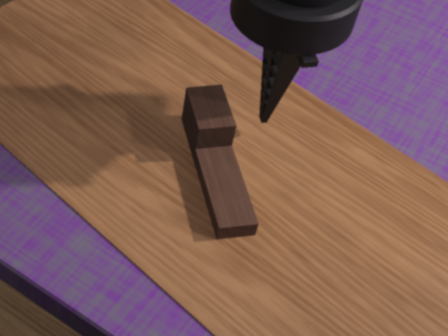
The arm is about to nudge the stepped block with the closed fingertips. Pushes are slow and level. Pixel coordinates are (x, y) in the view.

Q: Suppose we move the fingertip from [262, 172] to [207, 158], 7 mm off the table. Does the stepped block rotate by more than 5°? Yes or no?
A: Yes
